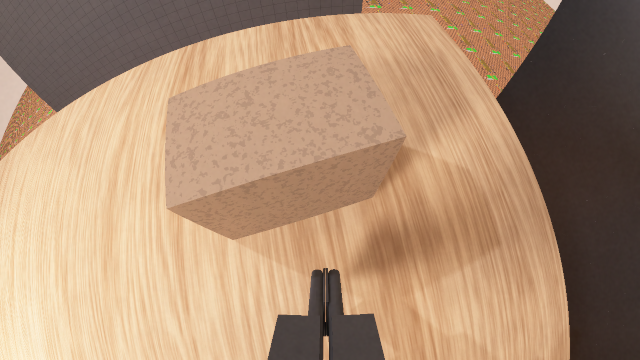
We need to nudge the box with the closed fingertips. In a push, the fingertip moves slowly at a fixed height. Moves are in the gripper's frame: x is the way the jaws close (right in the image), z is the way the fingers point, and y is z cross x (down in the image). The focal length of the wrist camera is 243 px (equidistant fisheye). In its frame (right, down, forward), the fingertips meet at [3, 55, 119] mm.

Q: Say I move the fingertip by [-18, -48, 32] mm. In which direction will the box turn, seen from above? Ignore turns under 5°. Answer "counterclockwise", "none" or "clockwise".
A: none

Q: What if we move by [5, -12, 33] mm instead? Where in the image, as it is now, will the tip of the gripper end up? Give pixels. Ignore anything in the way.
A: [332, 238]

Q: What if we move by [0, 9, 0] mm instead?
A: [325, 299]

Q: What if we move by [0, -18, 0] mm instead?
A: [325, 257]
